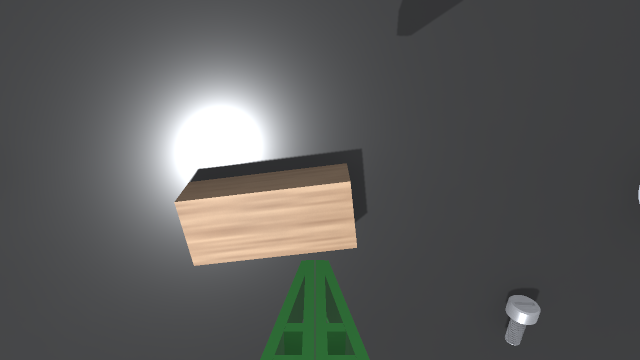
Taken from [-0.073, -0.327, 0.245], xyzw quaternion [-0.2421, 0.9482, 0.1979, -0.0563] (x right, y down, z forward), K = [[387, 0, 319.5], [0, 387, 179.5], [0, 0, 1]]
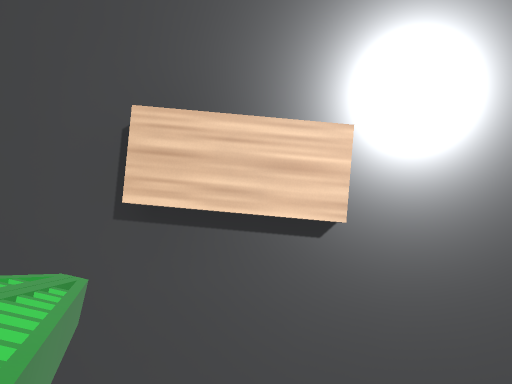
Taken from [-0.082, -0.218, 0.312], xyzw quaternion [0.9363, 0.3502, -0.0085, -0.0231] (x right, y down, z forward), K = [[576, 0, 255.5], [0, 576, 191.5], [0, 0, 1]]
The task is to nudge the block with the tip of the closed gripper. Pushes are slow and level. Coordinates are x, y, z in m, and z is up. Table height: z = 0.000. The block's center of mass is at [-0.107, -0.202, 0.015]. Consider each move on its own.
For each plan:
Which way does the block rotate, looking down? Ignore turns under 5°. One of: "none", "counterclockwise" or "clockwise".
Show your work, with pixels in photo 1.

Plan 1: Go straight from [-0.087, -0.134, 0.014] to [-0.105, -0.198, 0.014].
Center of mass: [270, 214]
Path: [206, 274] to [266, 217]
The line of the push goes through the center of mass.
The fingertip meets that side 52° from head-on, so it slides along it, and the force ends up left of the center of mass.
That turns it clockwise.
Answer: clockwise

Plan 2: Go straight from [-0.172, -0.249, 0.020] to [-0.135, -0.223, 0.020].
Center of mass: [270, 214]
Path: [391, 203] to [322, 211]
The line of the push goes through the center of mass.
That leaves almost no lever to turn it.
Answer: none

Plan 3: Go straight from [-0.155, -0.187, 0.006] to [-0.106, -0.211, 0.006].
Center of mass: [270, 214]
Path: [322, 251] to [276, 197]
Looking along the push, its line passes 0.008 m right of the center of mass.
Pushing on the right turns it counterclockwise.
Answer: counterclockwise

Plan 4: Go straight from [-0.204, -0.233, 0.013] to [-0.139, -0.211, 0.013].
Center of mass: [270, 214]
Path: [414, 237] to [318, 222]
Looking along the push, its line passes 0.002 m left of the center of mass.
That leaves almost no lever to turn it.
Answer: none

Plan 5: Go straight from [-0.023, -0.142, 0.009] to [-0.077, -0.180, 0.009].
Center of mass: [270, 214]
Path: [126, 226] to [219, 216]
The line of the push goes through the center of mass.
That leaves almost no lever to turn it.
Answer: none

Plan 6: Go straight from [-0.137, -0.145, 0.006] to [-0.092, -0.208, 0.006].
Center of mass: [270, 214]
Path: [275, 283] to [255, 192]
Looking along the push, its line passes 0.009 m left of the center of mass.
Pushing on the left turns it clockwise.
Answer: clockwise
